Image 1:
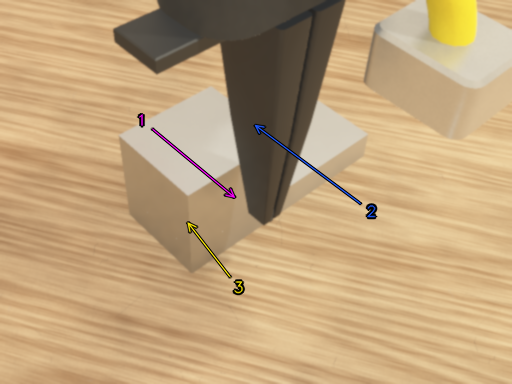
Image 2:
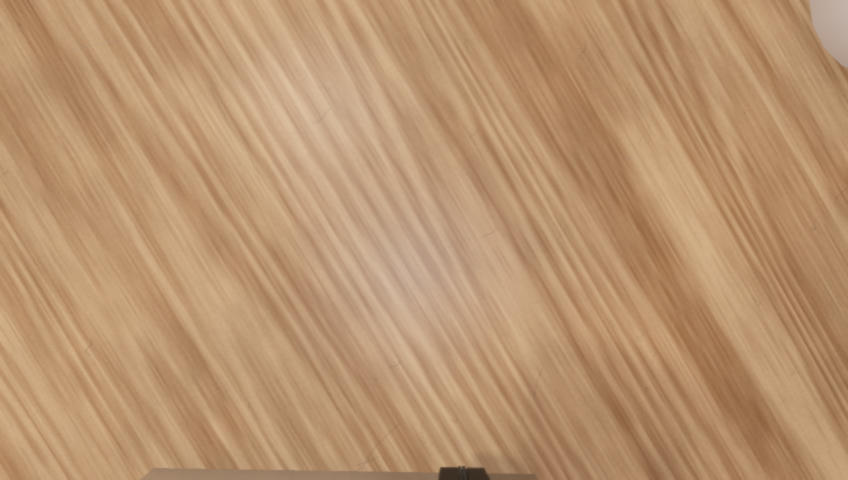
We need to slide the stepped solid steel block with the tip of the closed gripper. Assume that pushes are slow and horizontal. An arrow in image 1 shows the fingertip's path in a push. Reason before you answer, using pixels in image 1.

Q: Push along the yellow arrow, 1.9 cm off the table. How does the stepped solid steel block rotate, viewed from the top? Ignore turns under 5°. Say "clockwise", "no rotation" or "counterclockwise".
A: Center of mass: (227, 169)
Path: (230, 276) to (188, 223)
Looking along the push, its line passes 3.5 cm left of the center of mass.
Pushing on the left turns it clockwise.
Answer: clockwise
